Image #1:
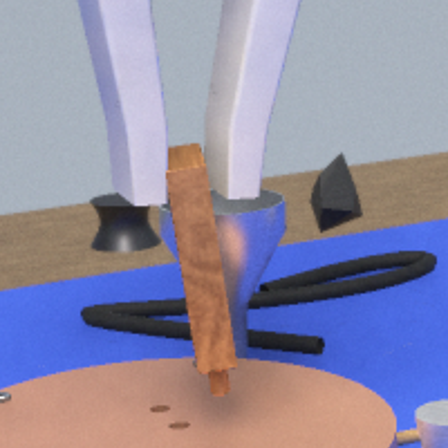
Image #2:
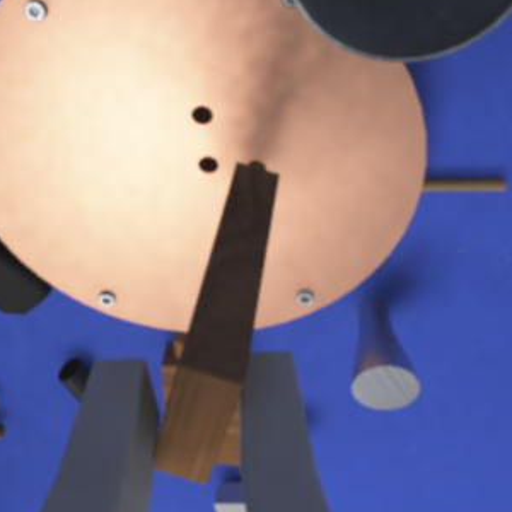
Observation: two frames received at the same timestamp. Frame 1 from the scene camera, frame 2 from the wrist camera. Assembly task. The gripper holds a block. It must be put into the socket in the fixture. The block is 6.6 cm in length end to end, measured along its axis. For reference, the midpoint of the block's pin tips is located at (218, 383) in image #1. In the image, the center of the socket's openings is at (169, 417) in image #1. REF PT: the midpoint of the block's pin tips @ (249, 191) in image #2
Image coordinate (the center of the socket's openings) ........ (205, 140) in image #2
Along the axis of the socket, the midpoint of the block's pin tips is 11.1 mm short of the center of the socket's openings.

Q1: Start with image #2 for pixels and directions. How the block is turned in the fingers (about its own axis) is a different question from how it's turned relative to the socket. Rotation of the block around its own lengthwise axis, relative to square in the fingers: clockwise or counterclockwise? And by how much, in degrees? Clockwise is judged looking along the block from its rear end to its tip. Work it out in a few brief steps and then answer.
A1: Across its tip, its midline runs from (239, 189) to (258, 194)
Square in the fingers, that would run from (239, 191) to (258, 192)
So it's rolled about 18° clockwise
Answer: Clockwise, 18°
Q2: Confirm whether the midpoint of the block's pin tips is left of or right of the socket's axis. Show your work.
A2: Tip at (249, 191), socket at (205, 140)
Gap along the axis ≈ 11.1 mm
Pushed straight in, it lands at (251, 168)
Its miss has a component of 49.5 px right
Scale that way ≈ 3.52 px/mm
Offset = 49.5 / 3.52 = 14.1 mm
Answer: Right
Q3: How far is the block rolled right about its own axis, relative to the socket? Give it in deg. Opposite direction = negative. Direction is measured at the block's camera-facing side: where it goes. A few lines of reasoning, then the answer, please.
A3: Across its tip, its midline runs from (239, 189) to (258, 194)
Matched to the socket, that would run from (239, 191) to (258, 192)
So it's rolled about 18° right
Answer: 18
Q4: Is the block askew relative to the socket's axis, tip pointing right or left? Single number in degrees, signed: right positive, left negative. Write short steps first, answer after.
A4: Tip at (249, 191)
50 mm back along its center line: (212, 348)
If it were straight, that would be at (235, 351)
The difference has a component of 23.5 px left
At about 5.14 px/mm, that's 23.5 / 5.14 = 4.6 mm
Its rear end leans asin(4.6 / 50) = 5° that way, so its tip points right
Answer: 5
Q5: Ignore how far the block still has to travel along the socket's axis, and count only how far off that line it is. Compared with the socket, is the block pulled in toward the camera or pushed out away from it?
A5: Pushed out
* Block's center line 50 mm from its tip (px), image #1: (192, 214)
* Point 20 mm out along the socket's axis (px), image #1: (164, 351)
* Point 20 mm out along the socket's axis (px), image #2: (195, 183)
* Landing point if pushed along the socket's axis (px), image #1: (221, 419)
